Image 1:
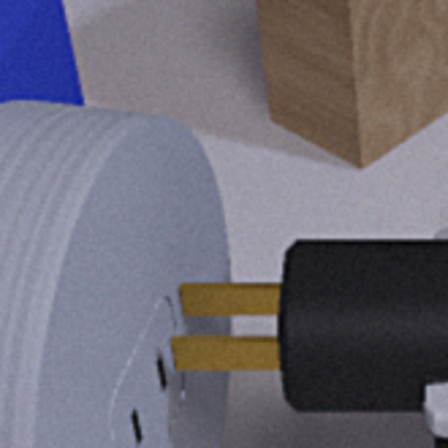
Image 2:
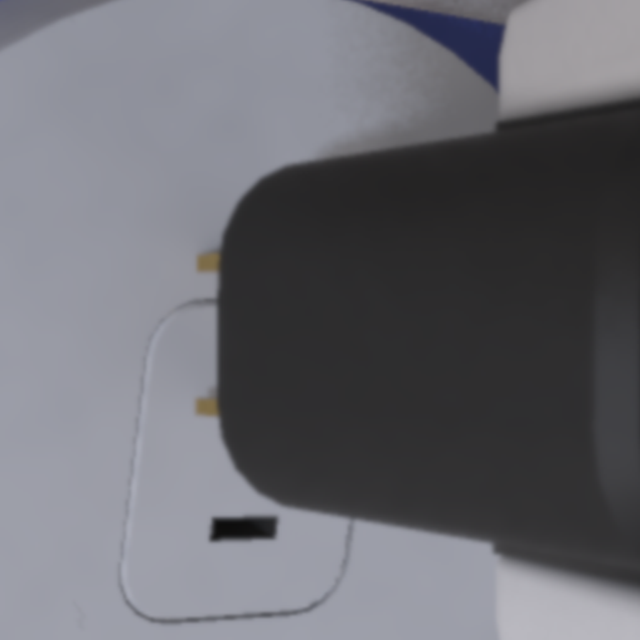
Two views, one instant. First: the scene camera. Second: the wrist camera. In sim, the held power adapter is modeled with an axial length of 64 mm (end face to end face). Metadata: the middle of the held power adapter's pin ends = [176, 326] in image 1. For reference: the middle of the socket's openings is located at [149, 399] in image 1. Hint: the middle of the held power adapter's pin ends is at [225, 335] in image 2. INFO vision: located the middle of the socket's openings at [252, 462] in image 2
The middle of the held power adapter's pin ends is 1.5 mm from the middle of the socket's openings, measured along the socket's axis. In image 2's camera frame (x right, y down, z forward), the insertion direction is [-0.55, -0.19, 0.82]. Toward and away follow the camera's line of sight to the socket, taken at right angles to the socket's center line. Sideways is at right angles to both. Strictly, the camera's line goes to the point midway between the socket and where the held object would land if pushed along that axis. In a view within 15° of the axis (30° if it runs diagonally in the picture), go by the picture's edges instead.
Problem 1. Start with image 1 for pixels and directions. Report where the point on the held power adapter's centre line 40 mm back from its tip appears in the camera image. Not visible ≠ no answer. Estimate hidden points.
[420, 325]

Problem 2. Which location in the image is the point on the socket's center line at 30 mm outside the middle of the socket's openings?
[329, 423]

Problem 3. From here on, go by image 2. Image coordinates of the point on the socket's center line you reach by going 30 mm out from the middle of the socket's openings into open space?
[435, 561]

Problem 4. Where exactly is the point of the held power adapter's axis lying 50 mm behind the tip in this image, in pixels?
[598, 338]

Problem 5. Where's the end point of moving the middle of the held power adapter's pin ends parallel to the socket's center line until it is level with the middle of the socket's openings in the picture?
[218, 332]

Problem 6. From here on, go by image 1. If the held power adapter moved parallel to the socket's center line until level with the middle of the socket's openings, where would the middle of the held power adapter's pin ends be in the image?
[168, 325]

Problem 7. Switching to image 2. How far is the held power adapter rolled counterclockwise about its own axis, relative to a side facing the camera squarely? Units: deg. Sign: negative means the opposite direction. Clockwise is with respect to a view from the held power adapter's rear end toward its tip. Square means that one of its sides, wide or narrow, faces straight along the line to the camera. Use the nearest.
0

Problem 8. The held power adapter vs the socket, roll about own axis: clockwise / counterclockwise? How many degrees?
counterclockwise, 2 degrees

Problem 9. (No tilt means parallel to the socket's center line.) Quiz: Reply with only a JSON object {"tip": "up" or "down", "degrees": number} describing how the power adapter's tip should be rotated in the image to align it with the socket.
{"tip": "up", "degrees": 10}

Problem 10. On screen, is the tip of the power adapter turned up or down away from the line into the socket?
down

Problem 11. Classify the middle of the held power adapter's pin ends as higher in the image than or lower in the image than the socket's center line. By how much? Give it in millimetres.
higher, 9.4 mm

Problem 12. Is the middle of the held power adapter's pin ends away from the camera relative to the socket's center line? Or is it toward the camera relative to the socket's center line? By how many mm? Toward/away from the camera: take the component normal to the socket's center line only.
toward, 9.5 mm

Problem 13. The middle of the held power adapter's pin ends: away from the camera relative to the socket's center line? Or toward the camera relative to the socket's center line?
toward

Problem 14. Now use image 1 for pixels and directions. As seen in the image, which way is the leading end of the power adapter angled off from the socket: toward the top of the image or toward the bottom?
bottom

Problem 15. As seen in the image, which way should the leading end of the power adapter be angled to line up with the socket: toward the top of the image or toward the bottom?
top

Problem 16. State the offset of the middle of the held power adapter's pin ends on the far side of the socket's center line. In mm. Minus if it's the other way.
4.9

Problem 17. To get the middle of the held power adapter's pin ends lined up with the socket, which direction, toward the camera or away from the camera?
toward

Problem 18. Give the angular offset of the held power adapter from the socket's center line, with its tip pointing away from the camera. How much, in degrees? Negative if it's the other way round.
-8
